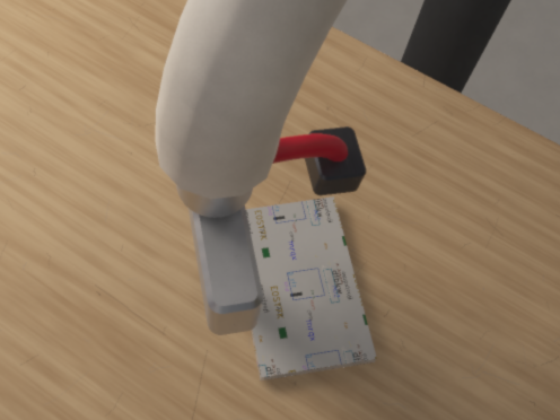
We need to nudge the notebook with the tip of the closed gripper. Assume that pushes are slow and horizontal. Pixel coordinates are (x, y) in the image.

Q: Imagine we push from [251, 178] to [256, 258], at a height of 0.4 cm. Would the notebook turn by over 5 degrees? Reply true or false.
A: true
